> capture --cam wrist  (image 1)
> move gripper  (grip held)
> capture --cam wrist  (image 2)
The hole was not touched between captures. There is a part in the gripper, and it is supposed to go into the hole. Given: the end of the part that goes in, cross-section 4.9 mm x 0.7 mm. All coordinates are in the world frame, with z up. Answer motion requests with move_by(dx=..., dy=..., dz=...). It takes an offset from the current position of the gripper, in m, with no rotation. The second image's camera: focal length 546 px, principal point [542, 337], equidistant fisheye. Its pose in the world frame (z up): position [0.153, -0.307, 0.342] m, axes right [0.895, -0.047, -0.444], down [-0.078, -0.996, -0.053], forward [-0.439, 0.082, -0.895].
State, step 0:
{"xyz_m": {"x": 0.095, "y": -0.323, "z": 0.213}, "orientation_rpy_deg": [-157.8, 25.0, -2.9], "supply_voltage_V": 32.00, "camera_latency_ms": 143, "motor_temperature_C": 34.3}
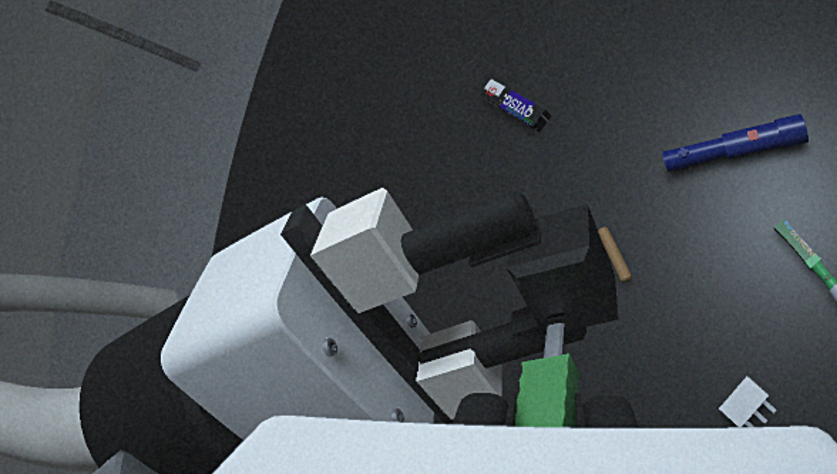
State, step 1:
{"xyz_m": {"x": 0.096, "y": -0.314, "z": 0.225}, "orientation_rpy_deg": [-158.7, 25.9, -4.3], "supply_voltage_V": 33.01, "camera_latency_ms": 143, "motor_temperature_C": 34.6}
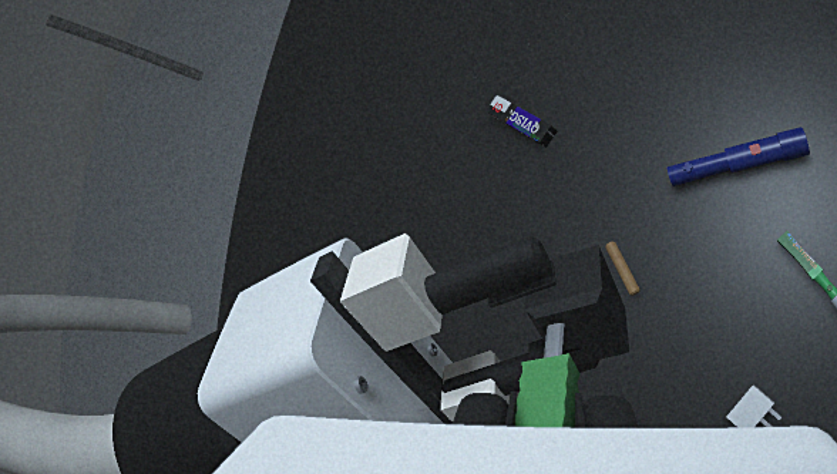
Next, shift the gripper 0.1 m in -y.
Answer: move_by(dx=0.000, dy=-0.100, dz=0.000)

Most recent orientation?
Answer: [-158.7, 25.9, -4.3]
